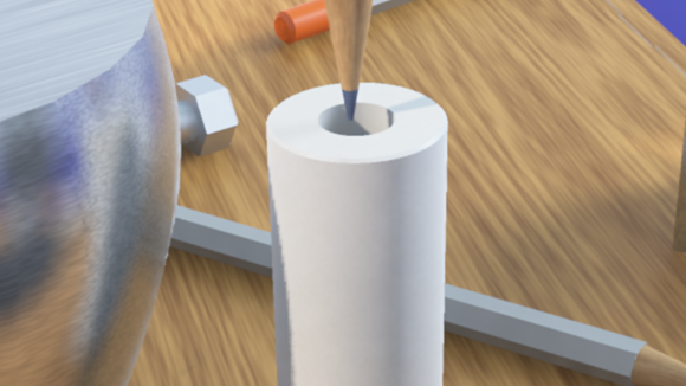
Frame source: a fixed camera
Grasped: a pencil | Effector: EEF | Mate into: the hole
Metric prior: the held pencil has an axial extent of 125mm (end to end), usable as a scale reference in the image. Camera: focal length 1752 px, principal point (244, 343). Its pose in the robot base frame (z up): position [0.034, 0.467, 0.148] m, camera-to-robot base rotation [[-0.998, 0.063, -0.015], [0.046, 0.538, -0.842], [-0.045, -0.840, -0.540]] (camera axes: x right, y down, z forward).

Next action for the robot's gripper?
It's lined up and straight, so guide it straight in.
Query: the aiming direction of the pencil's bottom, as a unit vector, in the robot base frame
[0.00, 0.00, -1.00]
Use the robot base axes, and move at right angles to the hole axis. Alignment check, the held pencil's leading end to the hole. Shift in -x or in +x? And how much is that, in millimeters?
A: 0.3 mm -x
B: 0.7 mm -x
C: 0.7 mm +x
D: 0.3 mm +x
B
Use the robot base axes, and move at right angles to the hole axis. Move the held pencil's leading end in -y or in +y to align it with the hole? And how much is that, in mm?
0.3 mm -y
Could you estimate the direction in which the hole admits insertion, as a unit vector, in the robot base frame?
[0.00, 0.00, -1.00]
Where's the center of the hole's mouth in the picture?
(356, 119)
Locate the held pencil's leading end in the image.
(350, 119)
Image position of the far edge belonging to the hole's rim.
(356, 102)
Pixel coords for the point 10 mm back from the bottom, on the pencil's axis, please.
(349, 41)
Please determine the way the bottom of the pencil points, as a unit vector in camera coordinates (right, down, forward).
[0.05, 0.84, 0.54]
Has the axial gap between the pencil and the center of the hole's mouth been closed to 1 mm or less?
yes
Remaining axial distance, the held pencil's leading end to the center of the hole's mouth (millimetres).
0.2 mm
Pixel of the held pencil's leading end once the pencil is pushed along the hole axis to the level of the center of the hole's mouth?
(350, 120)
